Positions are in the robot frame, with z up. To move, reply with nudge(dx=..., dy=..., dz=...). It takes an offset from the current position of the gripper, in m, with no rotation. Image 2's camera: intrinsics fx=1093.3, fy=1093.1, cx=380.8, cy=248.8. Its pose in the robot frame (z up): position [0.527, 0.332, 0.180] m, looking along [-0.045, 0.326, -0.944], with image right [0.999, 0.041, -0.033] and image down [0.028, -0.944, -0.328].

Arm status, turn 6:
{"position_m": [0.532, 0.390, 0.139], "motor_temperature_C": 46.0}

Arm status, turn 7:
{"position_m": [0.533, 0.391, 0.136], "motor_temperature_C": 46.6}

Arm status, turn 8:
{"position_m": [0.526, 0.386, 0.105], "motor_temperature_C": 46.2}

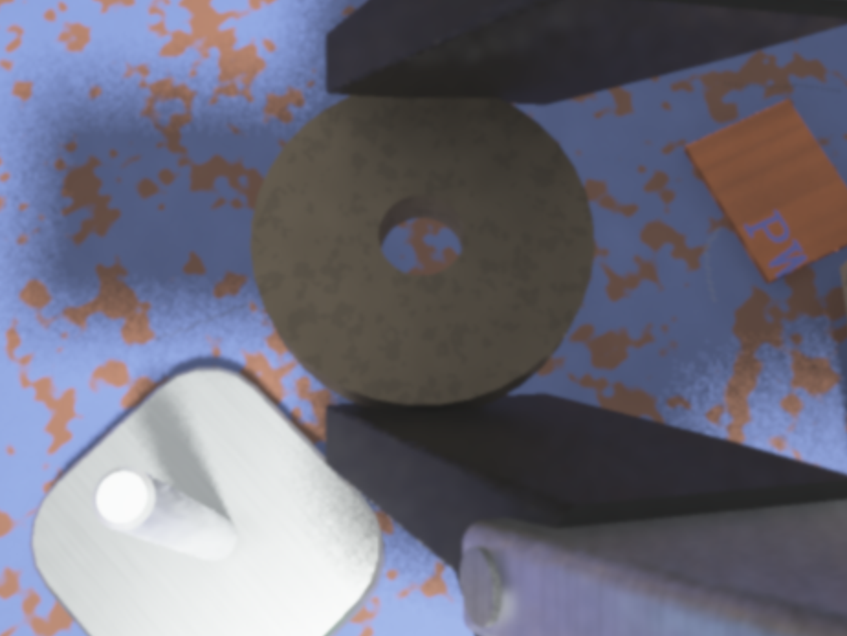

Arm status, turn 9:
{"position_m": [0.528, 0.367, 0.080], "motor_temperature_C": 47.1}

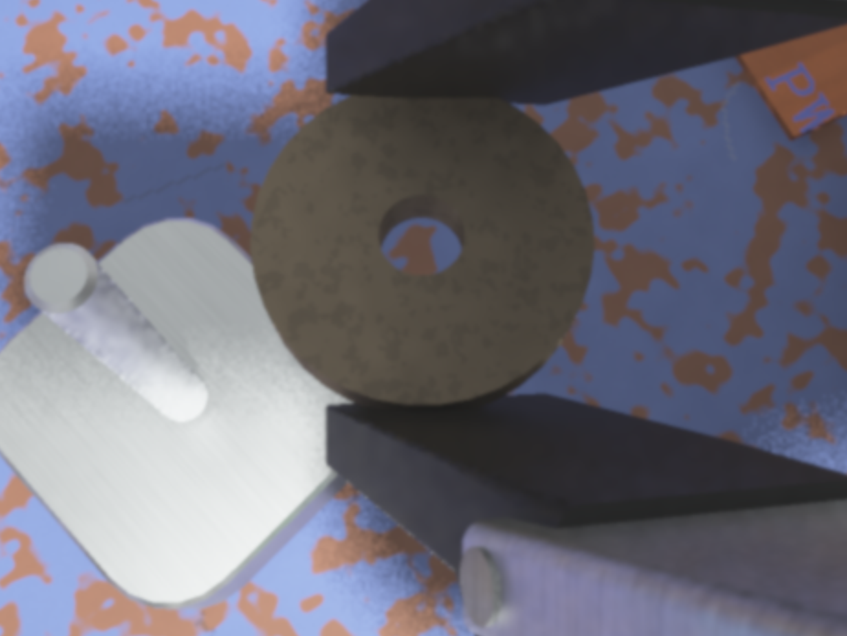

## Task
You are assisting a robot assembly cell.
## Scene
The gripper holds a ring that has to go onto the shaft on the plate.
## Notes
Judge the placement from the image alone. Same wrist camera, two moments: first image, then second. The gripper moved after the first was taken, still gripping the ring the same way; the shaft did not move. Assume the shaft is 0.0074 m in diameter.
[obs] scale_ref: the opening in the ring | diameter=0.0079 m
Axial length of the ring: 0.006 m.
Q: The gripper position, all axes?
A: [0.528, 0.367, 0.080]
